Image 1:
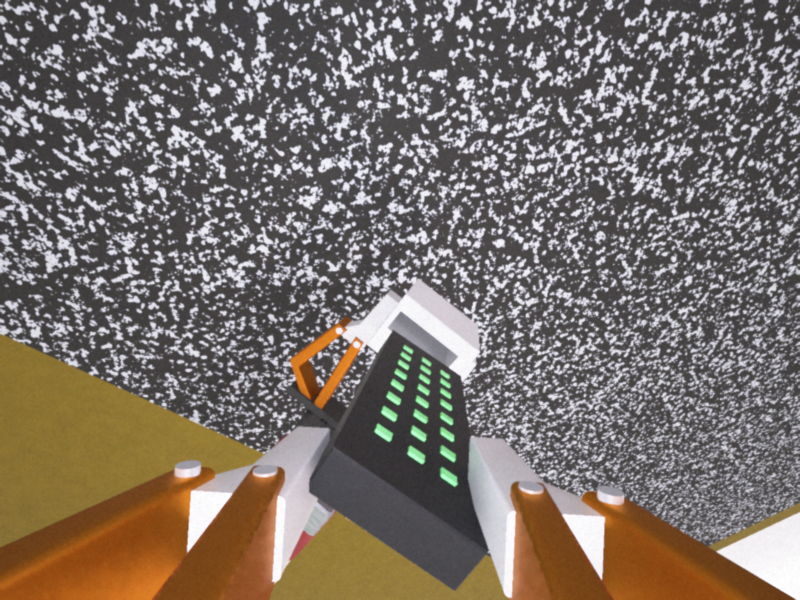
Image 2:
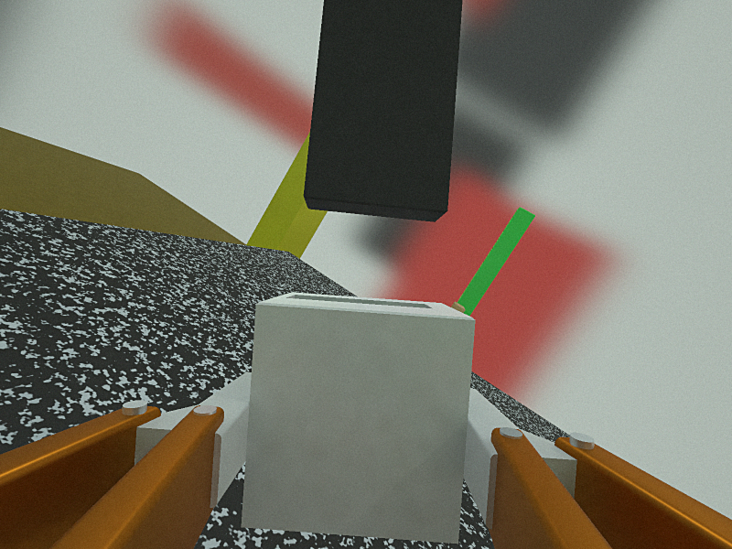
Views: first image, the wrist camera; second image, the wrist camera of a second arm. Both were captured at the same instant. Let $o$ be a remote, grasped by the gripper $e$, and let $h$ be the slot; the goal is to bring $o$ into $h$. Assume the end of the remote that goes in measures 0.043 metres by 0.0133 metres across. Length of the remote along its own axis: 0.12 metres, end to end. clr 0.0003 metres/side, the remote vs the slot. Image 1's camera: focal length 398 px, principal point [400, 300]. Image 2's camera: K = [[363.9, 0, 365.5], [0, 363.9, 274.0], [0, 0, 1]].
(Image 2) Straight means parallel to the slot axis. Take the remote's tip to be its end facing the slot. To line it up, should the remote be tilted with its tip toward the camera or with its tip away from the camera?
Tilt it 6° with its tip away from the camera.
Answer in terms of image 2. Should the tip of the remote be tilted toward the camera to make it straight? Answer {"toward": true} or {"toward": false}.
{"toward": false}
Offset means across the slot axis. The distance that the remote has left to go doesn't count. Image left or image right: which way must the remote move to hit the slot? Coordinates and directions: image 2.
Image left
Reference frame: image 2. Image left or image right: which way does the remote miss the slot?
Image right
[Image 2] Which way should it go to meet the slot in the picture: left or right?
Left
